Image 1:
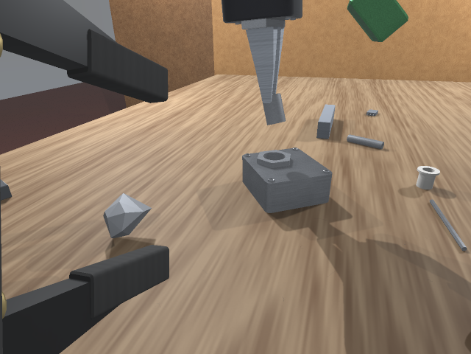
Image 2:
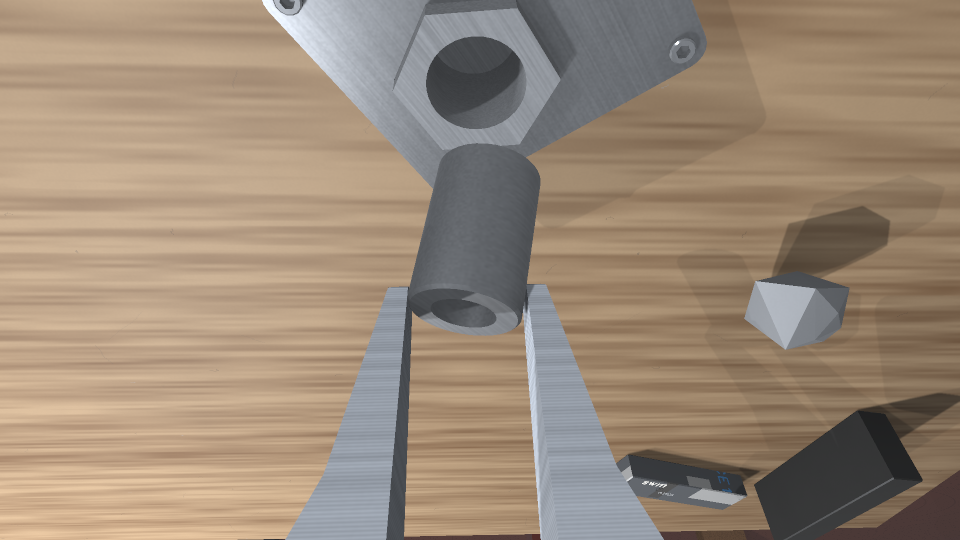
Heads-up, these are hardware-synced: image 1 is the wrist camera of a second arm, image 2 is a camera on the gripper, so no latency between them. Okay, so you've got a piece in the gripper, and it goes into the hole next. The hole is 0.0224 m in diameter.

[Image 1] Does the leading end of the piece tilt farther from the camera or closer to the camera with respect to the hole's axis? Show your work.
If it were straight, the piece would be seen about 74° from end-on
It's seen about 88° from end-on
Its back end leans 88 - 74 = 14° farther from the camera, so its leading end points closer to the camera
Answer: closer

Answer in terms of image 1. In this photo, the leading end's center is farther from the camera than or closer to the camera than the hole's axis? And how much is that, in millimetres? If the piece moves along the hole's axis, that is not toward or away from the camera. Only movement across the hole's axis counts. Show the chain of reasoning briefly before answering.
Image 1: leading end at (276, 123), hole at (274, 156)
Image 2: leading end at (489, 177), hole at (476, 85)
Let g be the gap along the axis, d the offset away from image 1's camera, and s the offset to the right in image 1
s ≈ 0.9 mm
In image 1 it looks 32.0 mm out along the axis: 0.93 g + 0.37 d = 32.0
In image 2 it looks 1.4 mm across the axis (right is positive): -0.99 d - 0.11 s = 1.4
Solving: g = 35.0 mm, d = -1.5 mm
Answer: 1.5 mm closer

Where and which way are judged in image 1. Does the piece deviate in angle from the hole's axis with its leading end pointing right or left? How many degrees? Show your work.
Leading end at (276, 123)
20 mm back along its center line: (272, 102)
If it were straight, that would be at (277, 102)
The difference has a component of 5.0 px left
At about 1.05 px/mm, that's 5.0 / 1.05 = 4.8 mm
Its back end leans asin(4.8 / 20) = 14° that way, so its leading end points right
Answer: 14° right

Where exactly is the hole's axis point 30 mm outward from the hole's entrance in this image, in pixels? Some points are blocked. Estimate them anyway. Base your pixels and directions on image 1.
(275, 127)

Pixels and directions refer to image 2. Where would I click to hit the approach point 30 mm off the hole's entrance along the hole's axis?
(480, 166)

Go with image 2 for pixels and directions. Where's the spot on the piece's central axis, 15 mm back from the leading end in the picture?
(475, 249)

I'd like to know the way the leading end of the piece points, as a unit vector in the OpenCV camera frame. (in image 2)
[0.16, -0.87, 0.46]

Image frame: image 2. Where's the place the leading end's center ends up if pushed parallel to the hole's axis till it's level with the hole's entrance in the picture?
(482, 81)

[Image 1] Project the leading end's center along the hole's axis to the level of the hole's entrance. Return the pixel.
(275, 156)

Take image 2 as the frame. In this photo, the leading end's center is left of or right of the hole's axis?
right

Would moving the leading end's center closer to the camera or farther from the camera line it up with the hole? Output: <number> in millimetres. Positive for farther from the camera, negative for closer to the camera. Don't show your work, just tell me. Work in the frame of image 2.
+1.0
